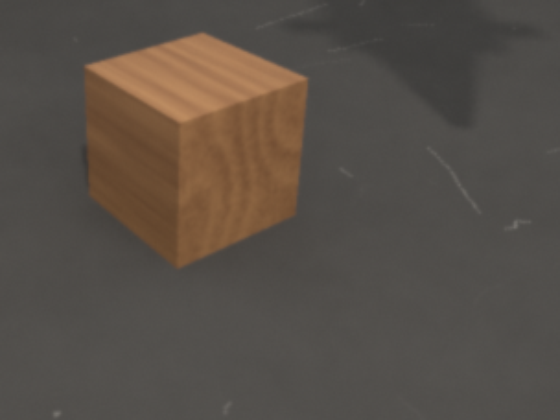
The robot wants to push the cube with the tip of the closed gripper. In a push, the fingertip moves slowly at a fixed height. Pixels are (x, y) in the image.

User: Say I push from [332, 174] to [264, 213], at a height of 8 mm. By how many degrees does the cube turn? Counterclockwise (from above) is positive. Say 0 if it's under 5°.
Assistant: -34
